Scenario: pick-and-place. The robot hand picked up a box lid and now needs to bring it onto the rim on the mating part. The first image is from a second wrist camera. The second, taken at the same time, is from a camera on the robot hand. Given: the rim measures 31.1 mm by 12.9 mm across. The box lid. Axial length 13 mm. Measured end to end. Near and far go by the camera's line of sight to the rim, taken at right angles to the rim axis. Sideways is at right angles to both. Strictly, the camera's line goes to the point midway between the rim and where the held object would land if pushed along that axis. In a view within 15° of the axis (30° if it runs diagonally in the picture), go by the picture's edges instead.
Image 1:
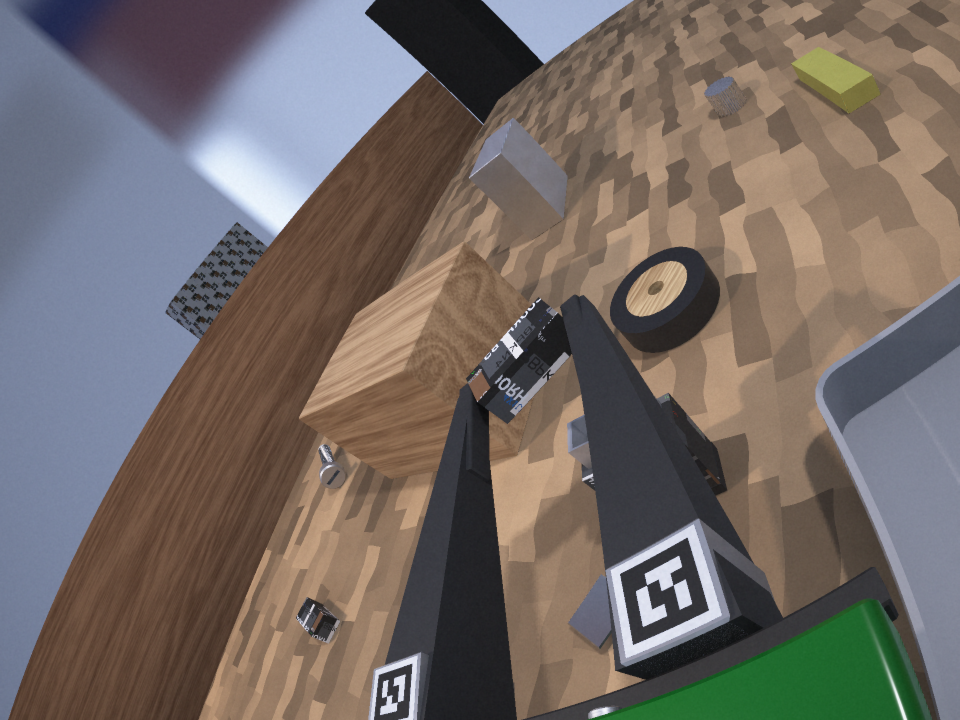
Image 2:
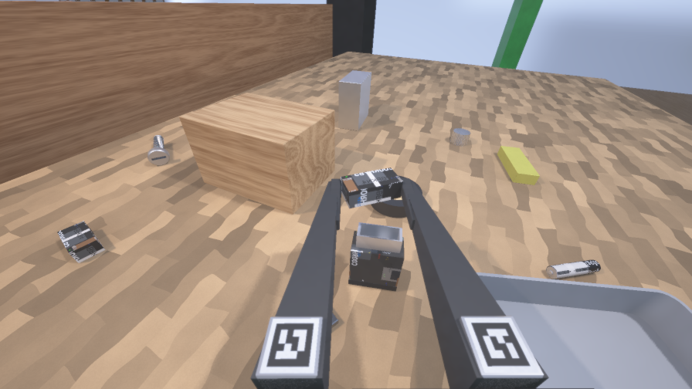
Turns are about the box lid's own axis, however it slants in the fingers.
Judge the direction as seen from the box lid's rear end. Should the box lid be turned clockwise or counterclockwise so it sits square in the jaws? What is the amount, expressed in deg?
Clockwise, 18 deg
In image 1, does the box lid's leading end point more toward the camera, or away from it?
Away
